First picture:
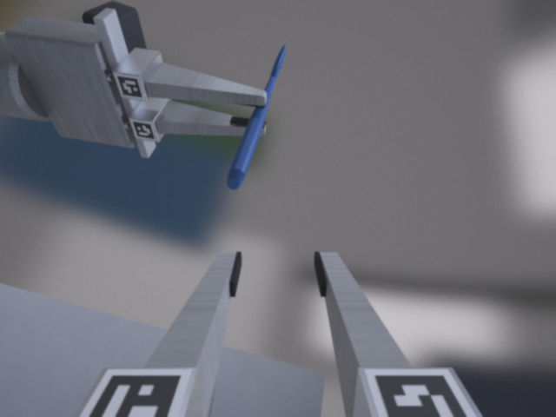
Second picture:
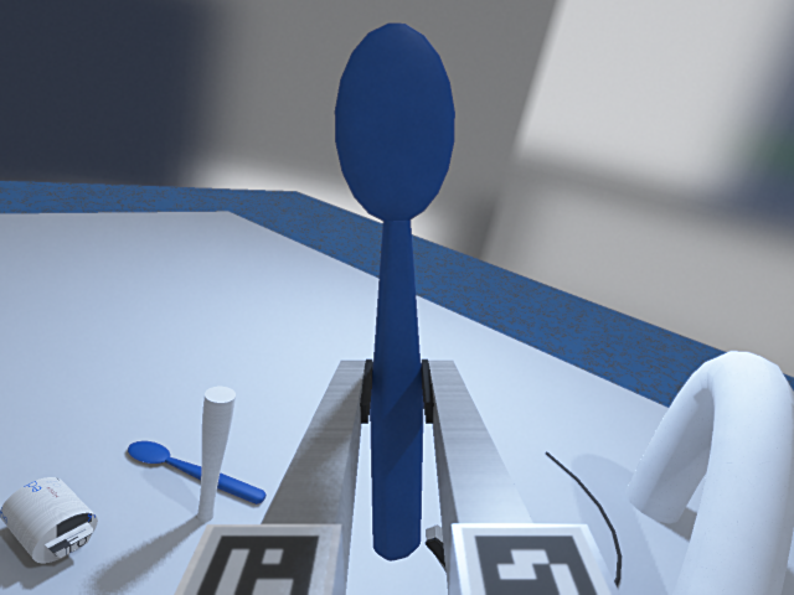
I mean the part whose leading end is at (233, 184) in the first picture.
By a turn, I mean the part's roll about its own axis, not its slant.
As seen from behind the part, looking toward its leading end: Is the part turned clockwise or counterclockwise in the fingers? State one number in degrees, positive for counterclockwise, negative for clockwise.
+16.9
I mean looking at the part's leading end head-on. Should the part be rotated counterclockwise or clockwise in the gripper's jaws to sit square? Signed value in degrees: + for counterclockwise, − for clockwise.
+16.9
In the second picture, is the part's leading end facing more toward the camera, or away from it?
away
